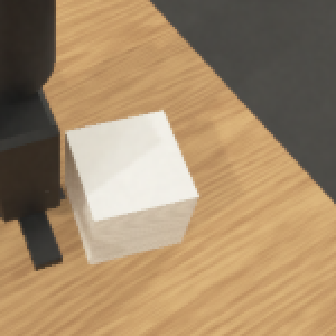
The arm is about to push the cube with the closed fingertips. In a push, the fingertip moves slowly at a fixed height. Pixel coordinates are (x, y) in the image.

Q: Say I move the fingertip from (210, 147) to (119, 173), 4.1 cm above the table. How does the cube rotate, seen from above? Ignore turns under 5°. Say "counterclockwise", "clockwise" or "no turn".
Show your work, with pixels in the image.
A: In the image, it goes mostly left.
The center of mass is at (125, 189). Projected to the push's height, it's at (129, 171).
The push's line passes through the center of mass.
Pushing left, through the center of mass, slides it with almost no turn.
Answer: no turn
